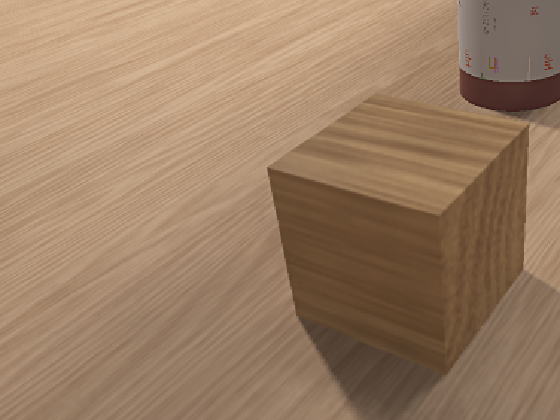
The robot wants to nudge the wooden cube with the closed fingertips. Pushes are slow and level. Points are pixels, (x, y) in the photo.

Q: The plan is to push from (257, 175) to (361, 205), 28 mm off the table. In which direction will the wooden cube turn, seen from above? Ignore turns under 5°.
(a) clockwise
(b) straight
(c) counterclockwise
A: b
